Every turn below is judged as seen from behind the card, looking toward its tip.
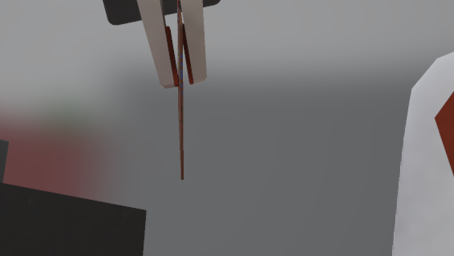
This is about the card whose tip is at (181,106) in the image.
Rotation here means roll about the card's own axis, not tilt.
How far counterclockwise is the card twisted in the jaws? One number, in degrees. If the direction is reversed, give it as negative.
9
